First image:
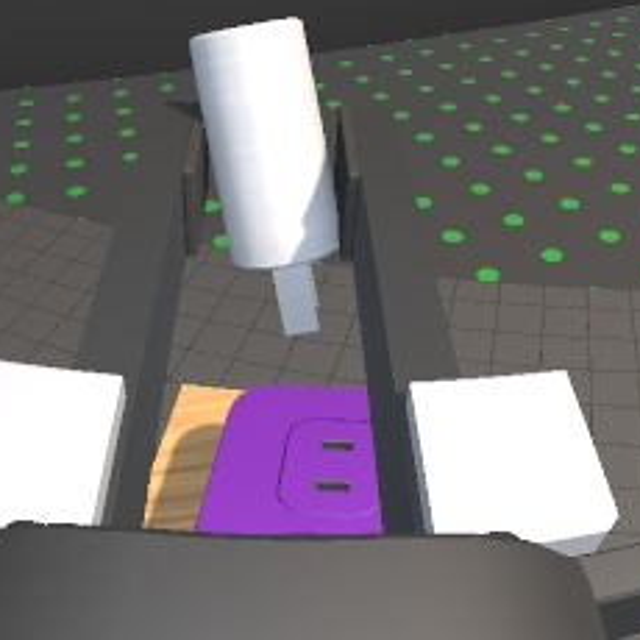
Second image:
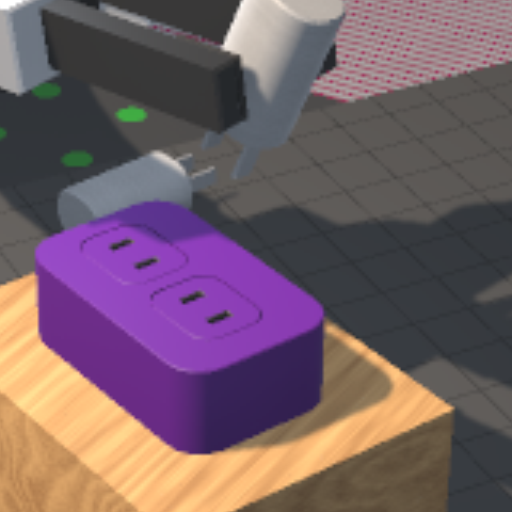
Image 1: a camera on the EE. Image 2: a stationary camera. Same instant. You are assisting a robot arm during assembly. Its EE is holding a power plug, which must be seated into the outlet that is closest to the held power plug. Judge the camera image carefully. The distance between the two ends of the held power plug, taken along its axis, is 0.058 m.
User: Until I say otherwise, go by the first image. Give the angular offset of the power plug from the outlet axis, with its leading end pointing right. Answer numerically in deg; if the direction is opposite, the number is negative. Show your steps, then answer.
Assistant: Leading end at [303, 320]
50 mm back along its center line: [253, 71]
If it were straight, that would be at [295, 86]
The difference has a component of 46.2 px left
At about 5.69 px/mm, that's 46.2 / 5.69 = 8.1 mm
Its top leans asin(8.1 / 50) = 9° that way, so its leading end points right
Answer: 9
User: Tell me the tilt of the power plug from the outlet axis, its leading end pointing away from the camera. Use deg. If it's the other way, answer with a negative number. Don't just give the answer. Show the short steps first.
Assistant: If it were straight, the power plug would be seen about 50° from end-on
It's seen about 69° from end-on
Its top leans 69 - 50 = 19° away from the camera, so its leading end points towards the camera
Answer: -19
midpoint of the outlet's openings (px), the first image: [334, 464]
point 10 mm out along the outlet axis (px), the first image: [334, 438]
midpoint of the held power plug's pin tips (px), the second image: [224, 161]
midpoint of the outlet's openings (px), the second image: [205, 307]
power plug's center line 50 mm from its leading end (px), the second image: [290, 15]
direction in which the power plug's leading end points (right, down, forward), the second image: [-0.32, 0.67, 0.67]
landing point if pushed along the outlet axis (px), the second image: [223, 300]
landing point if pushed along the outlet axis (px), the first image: [307, 462]
